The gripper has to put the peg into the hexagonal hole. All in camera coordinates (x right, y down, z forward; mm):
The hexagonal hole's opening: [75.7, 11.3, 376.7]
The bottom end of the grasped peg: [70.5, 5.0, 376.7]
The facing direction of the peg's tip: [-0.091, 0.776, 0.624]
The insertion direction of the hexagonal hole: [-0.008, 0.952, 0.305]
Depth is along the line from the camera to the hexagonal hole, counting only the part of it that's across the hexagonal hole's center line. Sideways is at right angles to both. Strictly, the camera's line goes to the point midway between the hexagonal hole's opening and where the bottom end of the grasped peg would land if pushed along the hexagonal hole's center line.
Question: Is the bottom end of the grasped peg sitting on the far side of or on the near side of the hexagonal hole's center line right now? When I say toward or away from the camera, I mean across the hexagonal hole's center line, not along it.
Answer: Far side
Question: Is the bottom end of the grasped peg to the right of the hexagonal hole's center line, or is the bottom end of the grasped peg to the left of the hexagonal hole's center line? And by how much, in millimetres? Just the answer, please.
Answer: 5.5 mm left
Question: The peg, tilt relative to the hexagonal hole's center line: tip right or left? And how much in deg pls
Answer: 9° left
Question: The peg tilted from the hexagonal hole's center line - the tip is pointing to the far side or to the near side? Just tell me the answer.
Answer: Far side
